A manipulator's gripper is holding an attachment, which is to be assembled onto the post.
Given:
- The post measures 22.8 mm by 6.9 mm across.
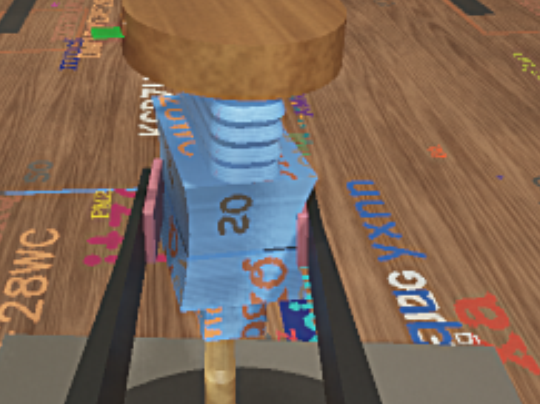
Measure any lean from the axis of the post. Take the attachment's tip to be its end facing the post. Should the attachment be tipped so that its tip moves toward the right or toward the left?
Its tip should move toward the right.
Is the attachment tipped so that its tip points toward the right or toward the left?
Its tip points toward the left.
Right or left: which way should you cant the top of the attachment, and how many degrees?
Left, 3.5 degrees
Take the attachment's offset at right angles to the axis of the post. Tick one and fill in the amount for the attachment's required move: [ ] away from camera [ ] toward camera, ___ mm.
Toward camera, 2 mm
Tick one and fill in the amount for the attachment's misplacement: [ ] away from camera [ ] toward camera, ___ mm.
Away from camera, 2 mm
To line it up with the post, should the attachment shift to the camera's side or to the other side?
the camera's side
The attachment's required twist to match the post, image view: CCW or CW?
CW
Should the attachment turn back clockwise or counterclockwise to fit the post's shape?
clockwise
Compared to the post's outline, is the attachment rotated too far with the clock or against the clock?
against
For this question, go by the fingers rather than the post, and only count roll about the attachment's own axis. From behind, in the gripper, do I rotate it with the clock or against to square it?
with
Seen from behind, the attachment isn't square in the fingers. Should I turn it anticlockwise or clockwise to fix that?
clockwise
